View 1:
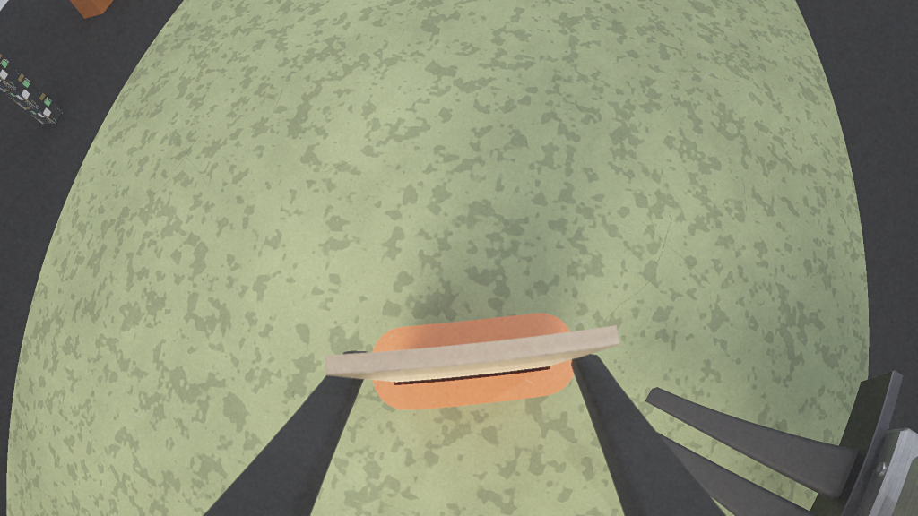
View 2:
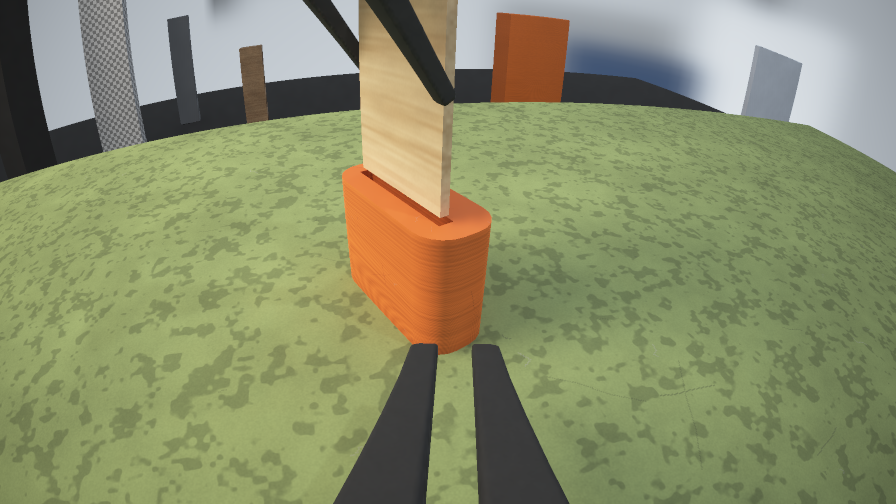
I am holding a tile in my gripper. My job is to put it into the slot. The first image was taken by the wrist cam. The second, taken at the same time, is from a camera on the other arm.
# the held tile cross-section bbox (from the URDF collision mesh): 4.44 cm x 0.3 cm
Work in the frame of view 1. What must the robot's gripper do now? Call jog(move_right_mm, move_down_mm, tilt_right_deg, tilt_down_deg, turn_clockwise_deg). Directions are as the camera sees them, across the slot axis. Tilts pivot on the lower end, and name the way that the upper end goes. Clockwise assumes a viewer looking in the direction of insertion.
jog(0.0, 0.0, 0, 0, 0)

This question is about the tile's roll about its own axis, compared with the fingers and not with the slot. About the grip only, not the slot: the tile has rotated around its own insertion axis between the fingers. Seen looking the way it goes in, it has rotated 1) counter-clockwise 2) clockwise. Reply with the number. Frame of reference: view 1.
1
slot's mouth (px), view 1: (471, 370)
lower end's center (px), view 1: (471, 370)
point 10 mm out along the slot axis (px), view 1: (471, 368)
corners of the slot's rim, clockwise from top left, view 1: (393, 369), (548, 353), (550, 369), (394, 385)
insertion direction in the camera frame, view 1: [0.02, 0.29, 0.96]
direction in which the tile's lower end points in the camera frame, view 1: [0.01, 0.29, 0.96]
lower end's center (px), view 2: (400, 188)
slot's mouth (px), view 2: (400, 193)
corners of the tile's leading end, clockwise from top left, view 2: (363, 167), (371, 165), (448, 215), (440, 218)
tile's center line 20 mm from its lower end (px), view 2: (400, 126)
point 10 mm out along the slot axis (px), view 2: (400, 163)
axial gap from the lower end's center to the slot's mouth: 0.16 cm
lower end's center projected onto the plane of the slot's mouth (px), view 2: (400, 193)
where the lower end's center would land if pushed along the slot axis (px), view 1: (471, 370)

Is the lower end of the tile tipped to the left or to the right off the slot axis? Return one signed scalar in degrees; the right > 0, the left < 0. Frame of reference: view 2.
0

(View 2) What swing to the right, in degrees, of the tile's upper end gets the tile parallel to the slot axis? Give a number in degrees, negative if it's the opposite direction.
0
